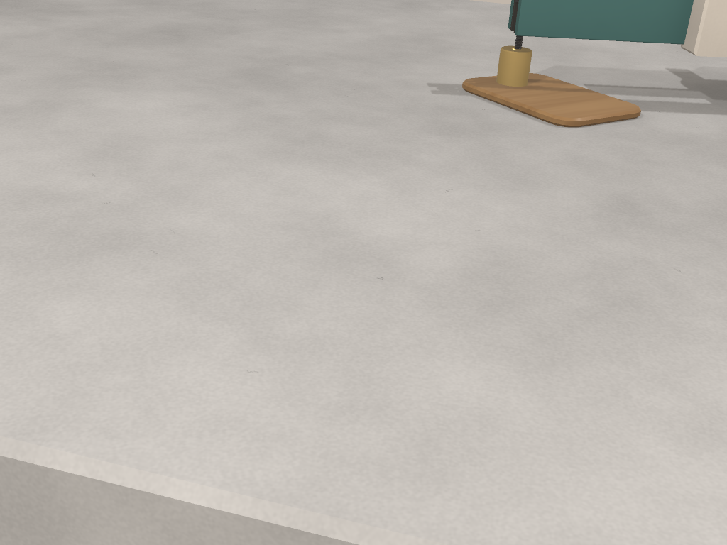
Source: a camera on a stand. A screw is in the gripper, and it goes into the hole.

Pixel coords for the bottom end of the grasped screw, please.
[517, 48]

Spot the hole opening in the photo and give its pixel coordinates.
[516, 49]

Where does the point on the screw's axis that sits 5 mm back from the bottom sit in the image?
[519, 36]

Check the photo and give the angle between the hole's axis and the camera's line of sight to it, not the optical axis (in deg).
79°

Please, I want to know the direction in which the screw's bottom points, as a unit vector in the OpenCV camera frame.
[-0.06, 0.90, 0.44]

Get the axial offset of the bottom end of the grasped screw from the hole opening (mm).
0.2 mm

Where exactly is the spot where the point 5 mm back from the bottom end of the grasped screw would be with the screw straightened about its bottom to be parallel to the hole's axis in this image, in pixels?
[519, 36]

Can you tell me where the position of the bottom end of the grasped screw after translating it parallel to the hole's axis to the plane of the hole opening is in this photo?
[517, 49]

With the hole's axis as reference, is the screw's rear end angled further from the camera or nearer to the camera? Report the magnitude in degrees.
Unclear from this view: somewhere between 5° nearer and 26° further. I'd look again from closer, or from another side.
